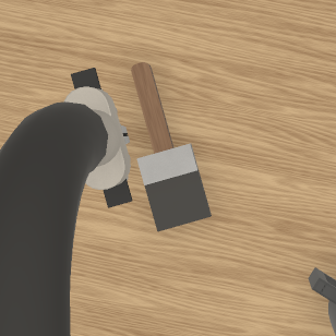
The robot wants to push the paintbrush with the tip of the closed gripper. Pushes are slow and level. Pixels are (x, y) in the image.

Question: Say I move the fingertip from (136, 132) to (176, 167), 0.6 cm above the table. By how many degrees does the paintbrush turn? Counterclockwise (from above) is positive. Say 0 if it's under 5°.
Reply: 0
